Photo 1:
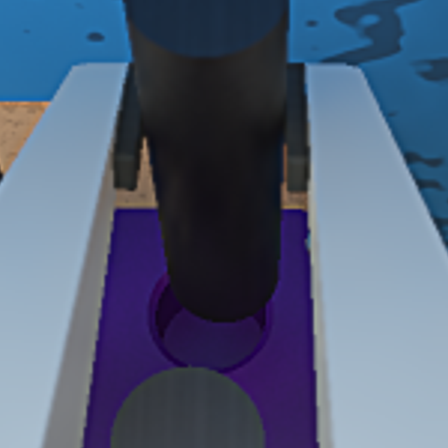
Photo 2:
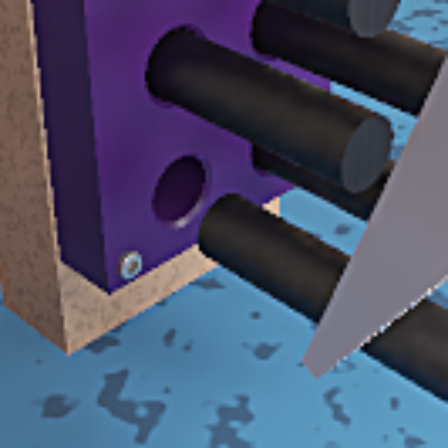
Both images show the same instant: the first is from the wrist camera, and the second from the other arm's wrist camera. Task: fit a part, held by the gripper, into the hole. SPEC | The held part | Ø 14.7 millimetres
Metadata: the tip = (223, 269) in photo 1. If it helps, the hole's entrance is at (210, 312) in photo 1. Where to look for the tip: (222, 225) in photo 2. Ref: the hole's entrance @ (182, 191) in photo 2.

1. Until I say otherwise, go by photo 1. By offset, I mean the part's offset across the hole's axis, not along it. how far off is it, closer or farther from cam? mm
farther, 0.7 mm

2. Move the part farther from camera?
No
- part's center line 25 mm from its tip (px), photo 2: (312, 278)
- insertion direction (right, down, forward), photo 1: [0.03, 0.51, 0.86]
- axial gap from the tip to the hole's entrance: 14.4 mm

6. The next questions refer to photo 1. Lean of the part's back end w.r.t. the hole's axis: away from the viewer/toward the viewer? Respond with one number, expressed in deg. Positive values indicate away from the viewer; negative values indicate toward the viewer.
0.8
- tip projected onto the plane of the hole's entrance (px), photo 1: (225, 306)
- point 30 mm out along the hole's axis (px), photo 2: (284, 248)
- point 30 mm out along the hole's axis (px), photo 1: (203, 229)

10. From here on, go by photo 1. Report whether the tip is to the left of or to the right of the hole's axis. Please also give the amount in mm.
right, 2.2 mm
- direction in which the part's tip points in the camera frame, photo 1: [0.03, 0.52, 0.85]
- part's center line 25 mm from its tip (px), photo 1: (218, 186)
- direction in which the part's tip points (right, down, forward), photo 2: [-0.69, -0.41, 0.60]
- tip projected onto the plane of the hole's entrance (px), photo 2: (175, 198)

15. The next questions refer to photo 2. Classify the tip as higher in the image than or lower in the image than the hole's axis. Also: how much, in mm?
lower, 2.2 mm

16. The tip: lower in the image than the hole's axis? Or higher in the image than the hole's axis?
lower
